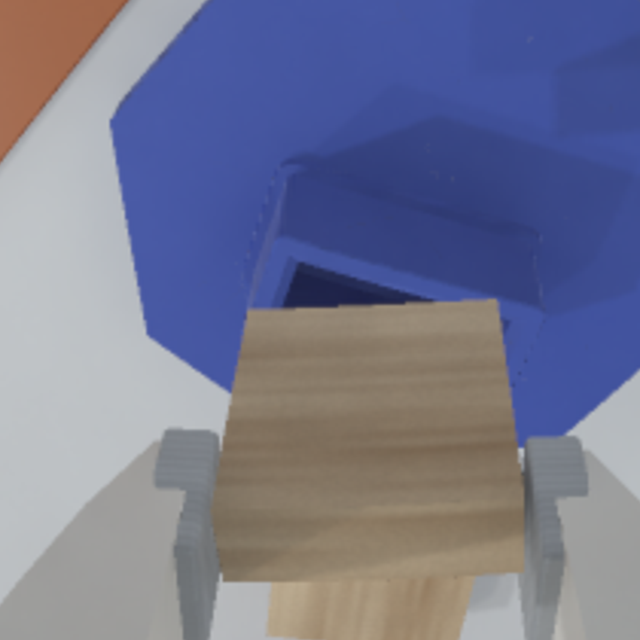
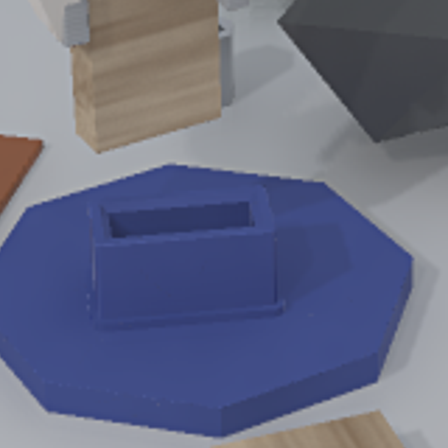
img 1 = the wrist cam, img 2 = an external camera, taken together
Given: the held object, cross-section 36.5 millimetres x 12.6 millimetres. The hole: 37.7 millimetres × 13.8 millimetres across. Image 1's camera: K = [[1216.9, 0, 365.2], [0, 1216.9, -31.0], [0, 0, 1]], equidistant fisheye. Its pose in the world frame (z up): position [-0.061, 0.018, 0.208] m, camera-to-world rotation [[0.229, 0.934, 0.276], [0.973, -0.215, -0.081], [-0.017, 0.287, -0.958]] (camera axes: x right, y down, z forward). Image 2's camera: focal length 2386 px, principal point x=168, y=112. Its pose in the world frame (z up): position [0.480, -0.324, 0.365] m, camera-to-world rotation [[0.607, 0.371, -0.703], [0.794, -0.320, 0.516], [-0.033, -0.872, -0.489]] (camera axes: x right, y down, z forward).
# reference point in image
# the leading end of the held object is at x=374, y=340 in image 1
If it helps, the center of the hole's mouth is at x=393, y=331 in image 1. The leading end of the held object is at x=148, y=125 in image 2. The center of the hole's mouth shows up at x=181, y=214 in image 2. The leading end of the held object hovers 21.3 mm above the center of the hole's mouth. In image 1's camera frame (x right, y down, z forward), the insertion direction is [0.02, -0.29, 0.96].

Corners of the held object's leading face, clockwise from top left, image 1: x=247, y=309, x=497, y=298, x=498, y=368, x=257, y=378
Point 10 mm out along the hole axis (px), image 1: x=393, y=365
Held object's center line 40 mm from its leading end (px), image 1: x=370, y=521
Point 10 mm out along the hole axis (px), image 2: x=179, y=181
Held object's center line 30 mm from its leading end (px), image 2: x=144, y=23
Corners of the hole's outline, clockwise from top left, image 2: x=107, y=206, x=248, y=194, x=255, y=222, x=111, y=234
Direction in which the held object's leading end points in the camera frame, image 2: [0.04, 0.87, 0.49]
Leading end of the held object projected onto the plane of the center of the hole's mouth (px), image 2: x=151, y=195
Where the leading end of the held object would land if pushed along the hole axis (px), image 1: x=376, y=268
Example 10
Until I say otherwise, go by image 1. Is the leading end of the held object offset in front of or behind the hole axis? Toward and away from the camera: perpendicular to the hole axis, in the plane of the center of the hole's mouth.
In front
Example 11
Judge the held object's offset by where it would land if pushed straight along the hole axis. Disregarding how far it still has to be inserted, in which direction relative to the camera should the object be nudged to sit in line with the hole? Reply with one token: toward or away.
away
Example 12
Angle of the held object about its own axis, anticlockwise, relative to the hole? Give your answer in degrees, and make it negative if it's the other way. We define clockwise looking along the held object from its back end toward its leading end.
+22
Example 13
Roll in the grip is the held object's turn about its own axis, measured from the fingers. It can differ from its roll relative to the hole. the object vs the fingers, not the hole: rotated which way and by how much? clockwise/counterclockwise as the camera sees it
counterclockwise, 5°
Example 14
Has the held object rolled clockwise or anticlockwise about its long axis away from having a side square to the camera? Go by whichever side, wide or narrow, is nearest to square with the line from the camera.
Anticlockwise
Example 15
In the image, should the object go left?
No
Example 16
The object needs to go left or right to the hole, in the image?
Right
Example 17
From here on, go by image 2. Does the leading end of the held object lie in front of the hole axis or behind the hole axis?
Behind
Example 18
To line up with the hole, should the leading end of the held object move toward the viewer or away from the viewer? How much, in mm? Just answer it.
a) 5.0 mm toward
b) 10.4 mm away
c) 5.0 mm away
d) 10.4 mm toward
d
